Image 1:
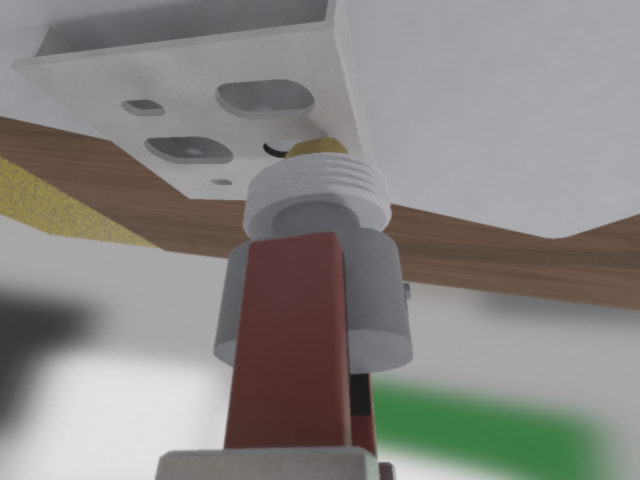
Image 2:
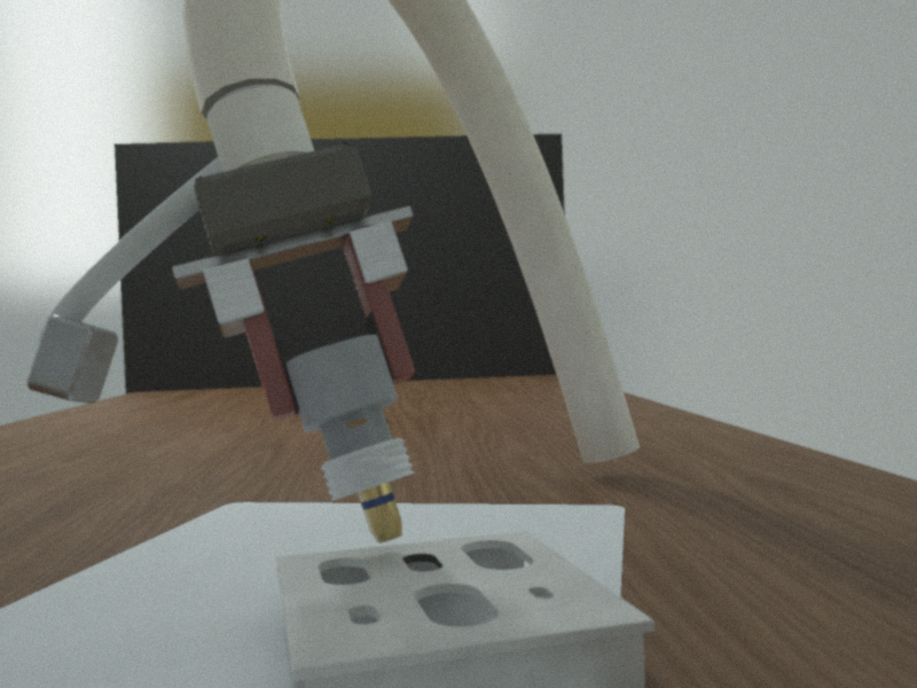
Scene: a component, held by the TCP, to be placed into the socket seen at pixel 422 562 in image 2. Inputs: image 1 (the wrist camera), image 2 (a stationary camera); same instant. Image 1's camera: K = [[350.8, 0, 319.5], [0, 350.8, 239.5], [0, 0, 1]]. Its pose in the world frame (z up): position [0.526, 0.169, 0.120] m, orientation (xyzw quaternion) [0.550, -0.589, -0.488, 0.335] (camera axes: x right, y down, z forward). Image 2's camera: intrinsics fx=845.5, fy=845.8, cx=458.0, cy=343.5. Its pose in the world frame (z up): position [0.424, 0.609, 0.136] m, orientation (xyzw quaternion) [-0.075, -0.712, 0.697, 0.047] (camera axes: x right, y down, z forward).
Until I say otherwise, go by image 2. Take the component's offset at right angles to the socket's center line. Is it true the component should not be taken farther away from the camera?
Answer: Yes
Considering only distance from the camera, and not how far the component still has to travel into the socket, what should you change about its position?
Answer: Move it closer to the camera
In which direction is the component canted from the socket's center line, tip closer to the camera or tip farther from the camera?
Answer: Closer
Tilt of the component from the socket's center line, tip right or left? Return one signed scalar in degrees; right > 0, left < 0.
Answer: +16
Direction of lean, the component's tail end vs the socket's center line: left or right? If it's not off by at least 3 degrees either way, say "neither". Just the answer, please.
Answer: Left
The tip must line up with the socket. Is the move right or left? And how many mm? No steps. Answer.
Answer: 15 mm right
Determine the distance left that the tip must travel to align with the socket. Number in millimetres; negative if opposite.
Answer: -15
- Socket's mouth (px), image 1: x=291, y=149
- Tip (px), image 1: x=316, y=149
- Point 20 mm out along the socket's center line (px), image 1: x=285, y=185
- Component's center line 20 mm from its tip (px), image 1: x=315, y=181
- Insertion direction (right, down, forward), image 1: [0.14, -0.94, 0.30]
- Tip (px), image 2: x=389, y=538
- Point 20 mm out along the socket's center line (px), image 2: x=420, y=519
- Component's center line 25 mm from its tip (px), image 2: x=373, y=488
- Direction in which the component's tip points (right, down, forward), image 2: [0.32, 0.94, -0.12]
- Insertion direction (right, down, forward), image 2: [0.04, 1.00, 0.03]
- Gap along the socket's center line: 8 mm
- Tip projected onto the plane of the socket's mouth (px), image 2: x=390, y=555
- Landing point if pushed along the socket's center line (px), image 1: x=318, y=134
